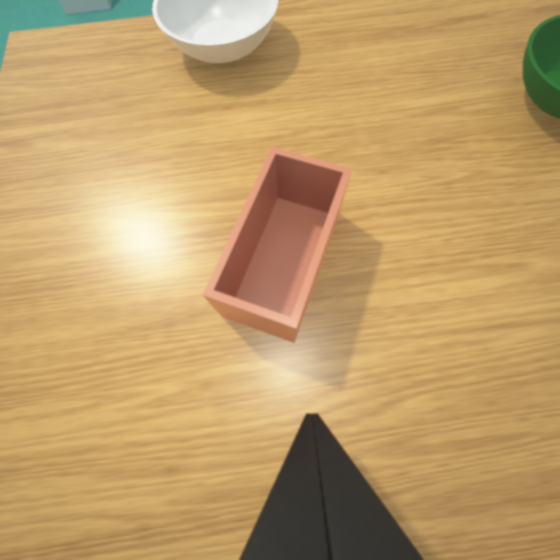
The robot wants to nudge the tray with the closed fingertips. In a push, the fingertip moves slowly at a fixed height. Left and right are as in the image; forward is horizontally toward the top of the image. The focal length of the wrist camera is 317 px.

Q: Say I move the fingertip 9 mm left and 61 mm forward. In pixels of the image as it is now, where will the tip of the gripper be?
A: (290, 289)

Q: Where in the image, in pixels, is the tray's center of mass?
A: (283, 249)

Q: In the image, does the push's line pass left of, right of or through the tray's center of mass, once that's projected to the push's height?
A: Through it

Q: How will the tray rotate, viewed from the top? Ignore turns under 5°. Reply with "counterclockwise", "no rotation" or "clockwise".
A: no rotation

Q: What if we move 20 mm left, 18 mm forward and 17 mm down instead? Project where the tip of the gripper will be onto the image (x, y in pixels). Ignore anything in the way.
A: (269, 378)

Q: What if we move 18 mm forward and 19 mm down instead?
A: (307, 377)
